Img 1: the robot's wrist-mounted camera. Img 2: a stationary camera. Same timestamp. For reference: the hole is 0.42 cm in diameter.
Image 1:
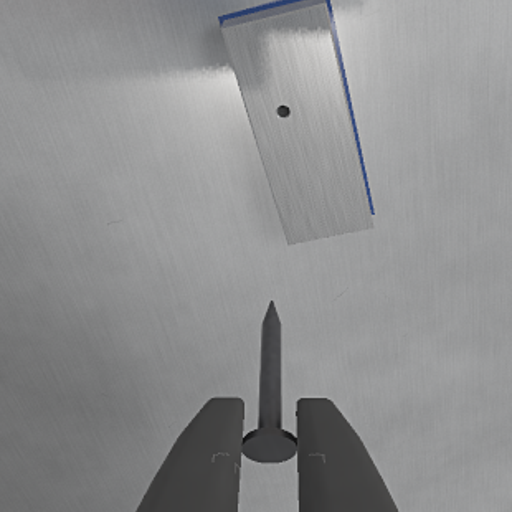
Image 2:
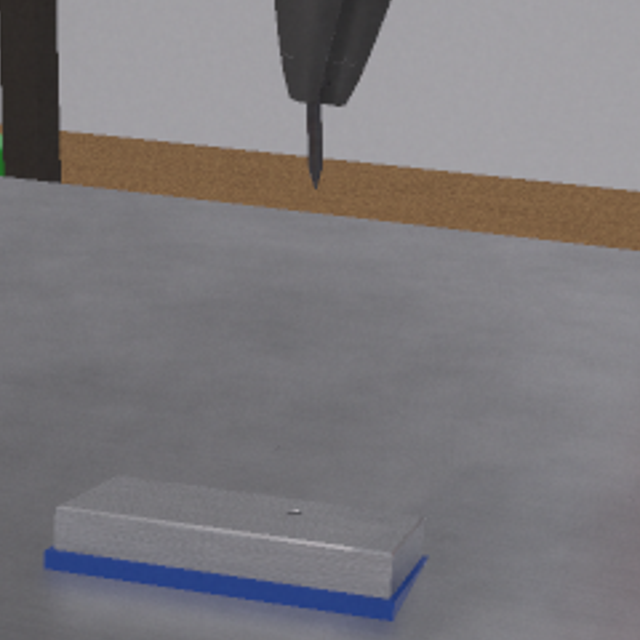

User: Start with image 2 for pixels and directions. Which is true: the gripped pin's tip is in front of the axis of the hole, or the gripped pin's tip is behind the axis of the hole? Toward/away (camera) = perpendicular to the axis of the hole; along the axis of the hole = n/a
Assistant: Behind
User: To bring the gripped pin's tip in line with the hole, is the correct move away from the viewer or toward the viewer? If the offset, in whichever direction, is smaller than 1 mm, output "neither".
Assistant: Toward
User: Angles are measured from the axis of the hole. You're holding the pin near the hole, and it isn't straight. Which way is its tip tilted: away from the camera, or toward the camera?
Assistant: toward
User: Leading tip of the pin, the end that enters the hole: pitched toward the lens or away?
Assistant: Toward the lens
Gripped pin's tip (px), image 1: (271, 301)
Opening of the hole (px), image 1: (283, 112)
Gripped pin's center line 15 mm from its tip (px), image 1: (270, 375)
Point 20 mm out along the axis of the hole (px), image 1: (283, 140)
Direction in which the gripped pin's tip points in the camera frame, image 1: [0.00, -0.53, 0.85]
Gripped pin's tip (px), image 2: (315, 189)
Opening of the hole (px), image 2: (294, 512)
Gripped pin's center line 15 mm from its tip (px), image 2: (314, 128)
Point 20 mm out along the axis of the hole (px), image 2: (299, 436)
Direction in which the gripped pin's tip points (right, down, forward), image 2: [0.00, 0.99, 0.11]
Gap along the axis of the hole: 82.2 mm
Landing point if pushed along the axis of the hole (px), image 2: (295, 509)
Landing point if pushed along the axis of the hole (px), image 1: (276, 115)
